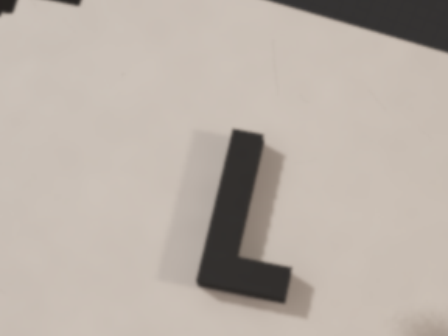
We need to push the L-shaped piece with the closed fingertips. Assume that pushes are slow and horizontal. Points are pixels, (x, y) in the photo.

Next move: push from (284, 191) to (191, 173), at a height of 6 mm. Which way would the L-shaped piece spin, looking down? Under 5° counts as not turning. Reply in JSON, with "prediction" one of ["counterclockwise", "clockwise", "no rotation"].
{"prediction": "counterclockwise"}
